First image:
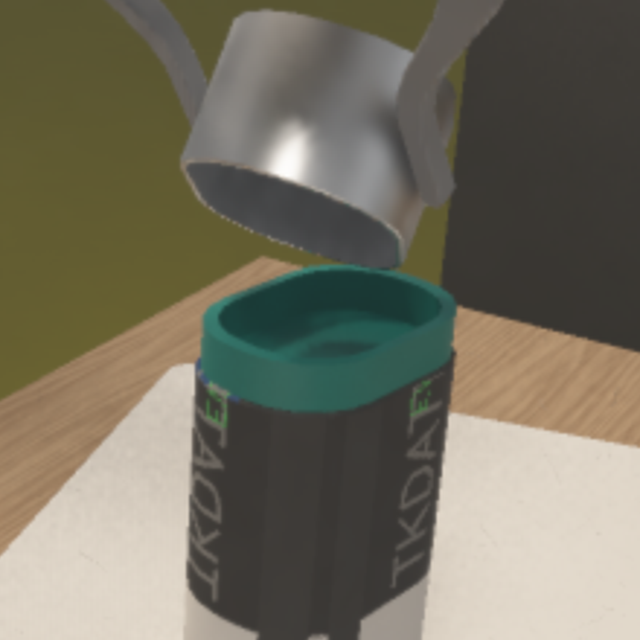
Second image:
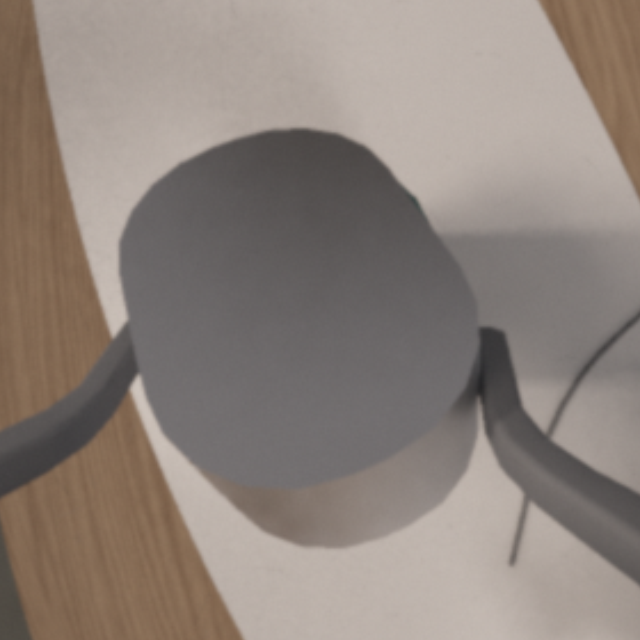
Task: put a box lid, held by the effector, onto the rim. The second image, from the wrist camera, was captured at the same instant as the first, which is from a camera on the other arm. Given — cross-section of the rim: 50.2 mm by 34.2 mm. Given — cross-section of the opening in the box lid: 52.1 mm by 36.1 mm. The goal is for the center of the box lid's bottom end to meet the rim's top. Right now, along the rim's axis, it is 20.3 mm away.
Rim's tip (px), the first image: (330, 310)
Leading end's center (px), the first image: (293, 218)
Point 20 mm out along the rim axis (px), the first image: (339, 205)
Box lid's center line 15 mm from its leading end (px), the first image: (323, 136)
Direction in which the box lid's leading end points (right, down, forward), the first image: [-0.36, 0.93, -0.07]
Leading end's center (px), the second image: (317, 374)
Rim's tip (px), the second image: (338, 299)
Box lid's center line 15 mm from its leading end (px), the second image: (295, 320)
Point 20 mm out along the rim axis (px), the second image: (323, 296)
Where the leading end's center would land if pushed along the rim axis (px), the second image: (333, 364)
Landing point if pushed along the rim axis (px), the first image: (285, 327)
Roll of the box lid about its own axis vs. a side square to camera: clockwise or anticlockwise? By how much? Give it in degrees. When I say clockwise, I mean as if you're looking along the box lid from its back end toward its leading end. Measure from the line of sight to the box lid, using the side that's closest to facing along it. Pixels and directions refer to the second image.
3° anticlockwise
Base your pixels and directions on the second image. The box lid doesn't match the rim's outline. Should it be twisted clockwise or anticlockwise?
clockwise
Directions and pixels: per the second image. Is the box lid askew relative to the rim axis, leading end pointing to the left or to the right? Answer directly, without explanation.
Right
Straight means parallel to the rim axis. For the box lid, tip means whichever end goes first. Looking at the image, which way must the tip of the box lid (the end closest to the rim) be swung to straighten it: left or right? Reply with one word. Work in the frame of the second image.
left
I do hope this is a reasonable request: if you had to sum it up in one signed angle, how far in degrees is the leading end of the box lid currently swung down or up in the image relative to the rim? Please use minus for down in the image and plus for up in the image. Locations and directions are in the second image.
-34°
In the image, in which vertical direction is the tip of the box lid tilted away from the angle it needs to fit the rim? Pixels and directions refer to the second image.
Down
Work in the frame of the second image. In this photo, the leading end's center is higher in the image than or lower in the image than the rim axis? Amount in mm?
12 mm lower
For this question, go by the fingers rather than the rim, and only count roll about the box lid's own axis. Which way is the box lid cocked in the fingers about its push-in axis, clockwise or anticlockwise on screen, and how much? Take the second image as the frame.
anticlockwise, 27°
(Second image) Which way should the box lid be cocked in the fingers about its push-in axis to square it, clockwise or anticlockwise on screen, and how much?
clockwise, 27°
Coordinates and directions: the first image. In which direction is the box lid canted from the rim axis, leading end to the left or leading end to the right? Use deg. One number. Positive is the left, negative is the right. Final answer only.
16
